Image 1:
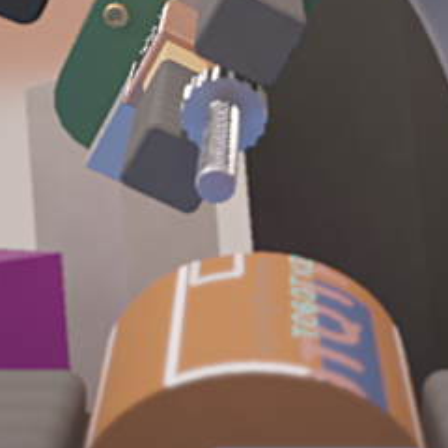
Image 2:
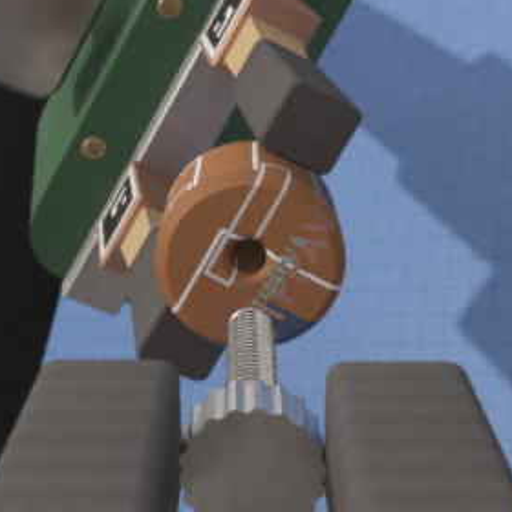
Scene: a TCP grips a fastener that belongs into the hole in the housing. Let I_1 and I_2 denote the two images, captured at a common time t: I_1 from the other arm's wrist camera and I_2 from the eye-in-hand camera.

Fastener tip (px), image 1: (215, 186)
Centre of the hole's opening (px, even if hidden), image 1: (246, 360)
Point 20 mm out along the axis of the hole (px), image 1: (247, 238)
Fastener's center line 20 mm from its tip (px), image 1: (223, 116)
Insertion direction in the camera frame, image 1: [0.00, 0.41, -0.91]
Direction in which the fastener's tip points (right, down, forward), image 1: [-0.01, 0.39, -0.92]
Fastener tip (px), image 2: (250, 327)
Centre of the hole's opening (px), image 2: (248, 258)
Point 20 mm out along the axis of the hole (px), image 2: (248, 327)
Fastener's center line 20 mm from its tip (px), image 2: (251, 444)
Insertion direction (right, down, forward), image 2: [0.02, -0.19, 0.98]
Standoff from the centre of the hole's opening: 28.5 mm
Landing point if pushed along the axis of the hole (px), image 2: (250, 229)
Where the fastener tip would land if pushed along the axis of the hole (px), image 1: (203, 344)
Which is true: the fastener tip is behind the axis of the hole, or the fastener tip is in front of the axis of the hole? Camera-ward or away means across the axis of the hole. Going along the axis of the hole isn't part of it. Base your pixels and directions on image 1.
In front
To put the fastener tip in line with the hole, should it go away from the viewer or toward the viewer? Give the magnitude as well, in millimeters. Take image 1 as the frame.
Away, 1.6 mm
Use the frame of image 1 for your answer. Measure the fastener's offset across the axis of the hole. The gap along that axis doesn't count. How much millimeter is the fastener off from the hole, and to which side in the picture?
3.9 mm to the left
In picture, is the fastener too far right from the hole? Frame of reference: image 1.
No
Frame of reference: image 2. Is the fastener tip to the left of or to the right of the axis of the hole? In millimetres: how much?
Right, 0.3 mm
